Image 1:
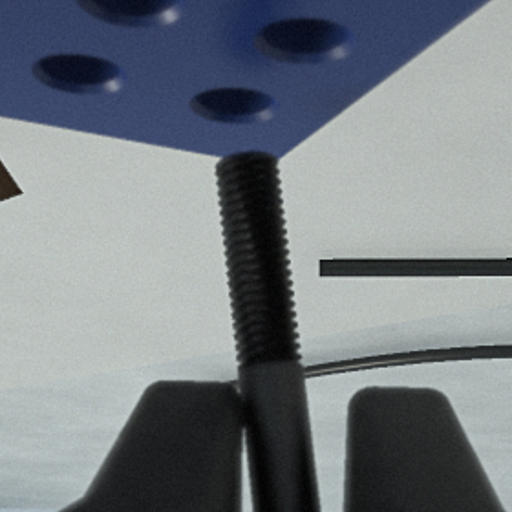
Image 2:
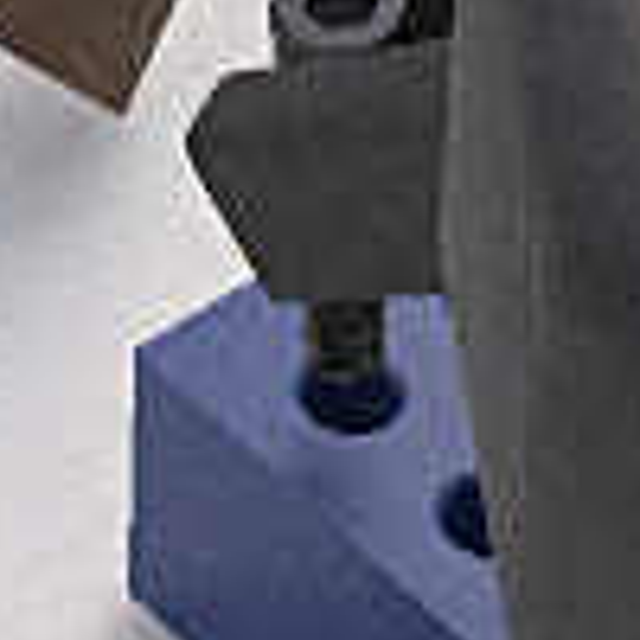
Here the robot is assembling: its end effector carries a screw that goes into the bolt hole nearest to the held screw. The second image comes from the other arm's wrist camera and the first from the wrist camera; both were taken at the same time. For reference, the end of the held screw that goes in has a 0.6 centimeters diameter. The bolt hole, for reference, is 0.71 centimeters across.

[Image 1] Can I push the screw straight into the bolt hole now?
Not yet. Swing the screw's tail end 8° to the left, pivoting on its leading end. Shift the screw 1 mm to the left. Then push it straight in.
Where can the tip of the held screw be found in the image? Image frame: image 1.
(246, 162)
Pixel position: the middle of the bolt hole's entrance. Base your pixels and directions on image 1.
(234, 106)
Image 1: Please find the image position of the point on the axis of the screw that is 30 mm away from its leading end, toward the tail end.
(284, 490)
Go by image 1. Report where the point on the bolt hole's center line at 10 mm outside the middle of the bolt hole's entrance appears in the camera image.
(230, 209)
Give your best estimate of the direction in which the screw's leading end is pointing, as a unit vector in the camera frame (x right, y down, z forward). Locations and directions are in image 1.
[-0.11, -0.97, 0.22]
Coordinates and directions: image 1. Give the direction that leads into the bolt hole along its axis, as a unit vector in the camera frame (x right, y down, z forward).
[0.04, -0.97, 0.22]
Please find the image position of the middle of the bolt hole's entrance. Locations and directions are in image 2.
(350, 392)
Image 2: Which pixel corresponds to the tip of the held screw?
(346, 350)
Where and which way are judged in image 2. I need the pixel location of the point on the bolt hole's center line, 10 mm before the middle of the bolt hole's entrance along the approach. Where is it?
(357, 293)
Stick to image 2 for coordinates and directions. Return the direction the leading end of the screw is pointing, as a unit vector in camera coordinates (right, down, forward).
[0.09, 0.73, 0.68]
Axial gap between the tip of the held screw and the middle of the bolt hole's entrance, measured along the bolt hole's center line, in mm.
5 mm
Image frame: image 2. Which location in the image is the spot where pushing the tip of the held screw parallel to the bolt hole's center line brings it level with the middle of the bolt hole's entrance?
(342, 403)
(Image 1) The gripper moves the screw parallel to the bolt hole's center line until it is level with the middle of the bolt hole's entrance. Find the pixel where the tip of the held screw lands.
(248, 106)
